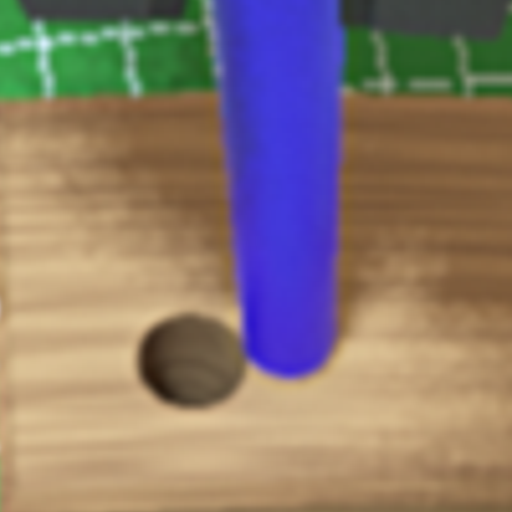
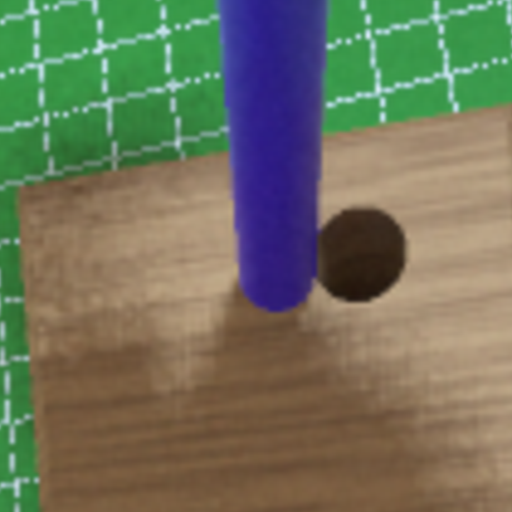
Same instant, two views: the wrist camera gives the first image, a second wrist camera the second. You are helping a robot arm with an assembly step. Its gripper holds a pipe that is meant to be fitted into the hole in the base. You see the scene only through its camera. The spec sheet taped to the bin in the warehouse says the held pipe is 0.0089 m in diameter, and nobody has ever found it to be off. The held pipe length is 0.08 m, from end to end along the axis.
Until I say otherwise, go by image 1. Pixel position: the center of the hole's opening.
(191, 360)

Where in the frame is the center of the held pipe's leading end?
(288, 337)

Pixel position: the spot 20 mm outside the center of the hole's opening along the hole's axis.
(205, 259)

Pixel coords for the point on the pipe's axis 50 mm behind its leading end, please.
(278, 46)

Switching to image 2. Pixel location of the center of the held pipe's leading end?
(277, 273)

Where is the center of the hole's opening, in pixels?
(359, 254)

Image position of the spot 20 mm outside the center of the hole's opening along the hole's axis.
(344, 166)

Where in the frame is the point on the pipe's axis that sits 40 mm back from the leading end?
(273, 48)

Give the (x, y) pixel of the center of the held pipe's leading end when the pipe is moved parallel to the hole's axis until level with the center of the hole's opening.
(279, 279)

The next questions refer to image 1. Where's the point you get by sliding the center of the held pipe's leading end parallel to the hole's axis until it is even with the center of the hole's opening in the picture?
(286, 345)

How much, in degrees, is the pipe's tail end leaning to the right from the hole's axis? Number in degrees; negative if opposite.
-6.7

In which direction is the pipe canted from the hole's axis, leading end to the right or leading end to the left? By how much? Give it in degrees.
Right, 6.7°

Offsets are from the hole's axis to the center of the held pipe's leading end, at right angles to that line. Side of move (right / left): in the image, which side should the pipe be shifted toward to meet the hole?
Left

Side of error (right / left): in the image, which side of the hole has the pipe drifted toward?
Right

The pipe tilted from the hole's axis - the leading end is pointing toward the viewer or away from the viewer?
Away

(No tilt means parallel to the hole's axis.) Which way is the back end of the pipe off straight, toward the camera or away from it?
Toward the camera, by 3.5°.

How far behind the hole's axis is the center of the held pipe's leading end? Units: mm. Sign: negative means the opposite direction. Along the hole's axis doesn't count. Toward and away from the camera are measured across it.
4

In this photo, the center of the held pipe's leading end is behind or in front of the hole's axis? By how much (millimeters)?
Behind, 4 mm
